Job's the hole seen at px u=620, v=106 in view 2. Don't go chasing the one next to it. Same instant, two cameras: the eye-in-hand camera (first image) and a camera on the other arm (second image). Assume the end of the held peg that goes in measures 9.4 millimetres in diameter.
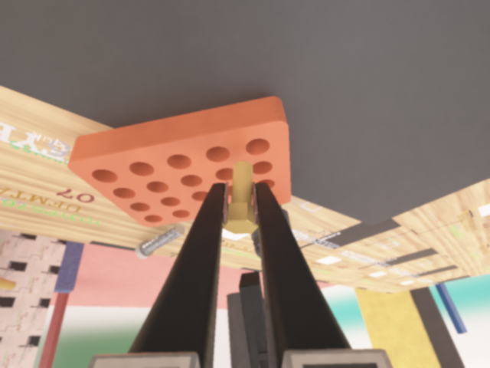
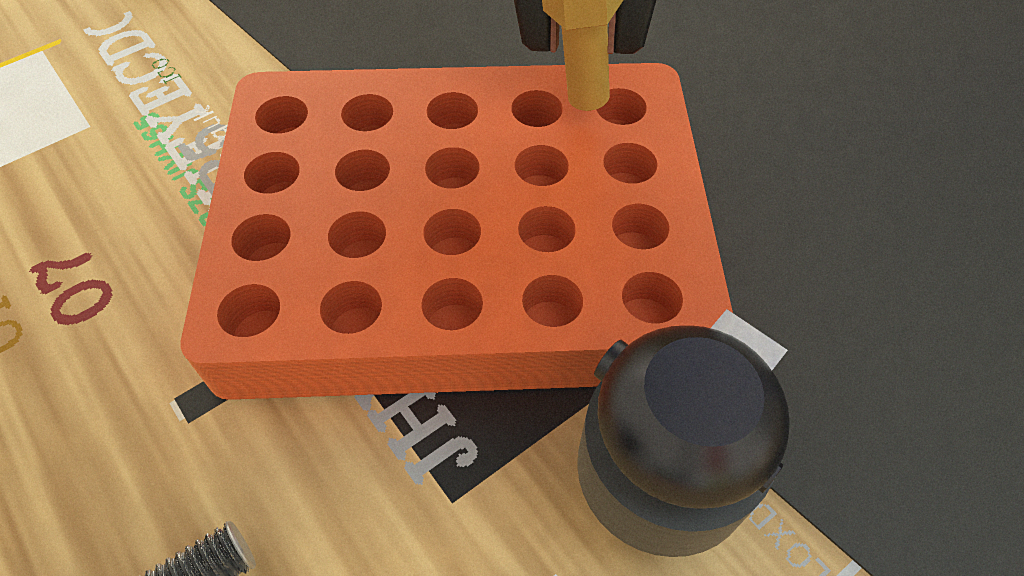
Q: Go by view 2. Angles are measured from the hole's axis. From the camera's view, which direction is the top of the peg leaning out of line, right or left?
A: Left
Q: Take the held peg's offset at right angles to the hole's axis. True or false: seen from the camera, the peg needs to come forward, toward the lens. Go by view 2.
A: False
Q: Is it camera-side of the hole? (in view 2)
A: Yes.
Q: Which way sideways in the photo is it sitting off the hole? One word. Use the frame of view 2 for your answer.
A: left
